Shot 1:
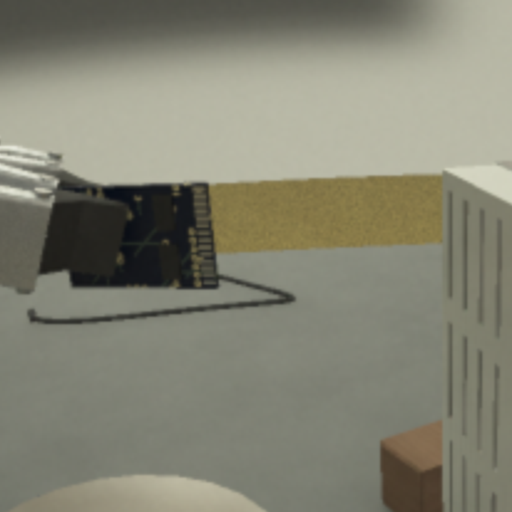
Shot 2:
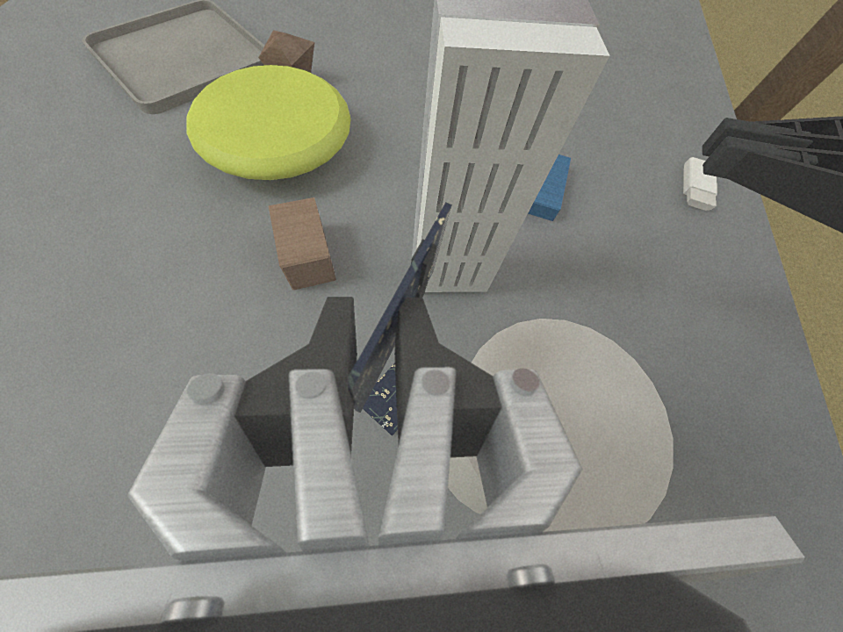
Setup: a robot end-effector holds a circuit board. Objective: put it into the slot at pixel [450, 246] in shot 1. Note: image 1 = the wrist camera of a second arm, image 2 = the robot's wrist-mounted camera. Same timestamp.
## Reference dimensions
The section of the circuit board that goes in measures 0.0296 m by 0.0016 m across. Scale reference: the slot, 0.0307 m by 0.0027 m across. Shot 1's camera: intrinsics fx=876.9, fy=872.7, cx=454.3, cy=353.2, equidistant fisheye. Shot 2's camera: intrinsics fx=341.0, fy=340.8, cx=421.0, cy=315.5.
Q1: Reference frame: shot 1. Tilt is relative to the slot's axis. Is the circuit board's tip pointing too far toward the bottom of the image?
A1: Yes
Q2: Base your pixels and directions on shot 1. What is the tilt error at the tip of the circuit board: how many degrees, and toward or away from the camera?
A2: 26.3° toward the camera
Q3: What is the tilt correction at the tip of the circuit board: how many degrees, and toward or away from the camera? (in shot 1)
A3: 26.3° away from the camera
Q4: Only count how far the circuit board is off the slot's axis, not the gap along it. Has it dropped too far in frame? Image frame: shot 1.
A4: No
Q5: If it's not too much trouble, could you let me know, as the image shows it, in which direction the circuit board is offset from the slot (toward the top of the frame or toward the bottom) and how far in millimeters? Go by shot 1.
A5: Toward the top of the frame, 10 mm
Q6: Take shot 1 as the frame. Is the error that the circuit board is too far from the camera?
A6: Yes
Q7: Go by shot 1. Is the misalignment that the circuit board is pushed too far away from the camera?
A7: Yes
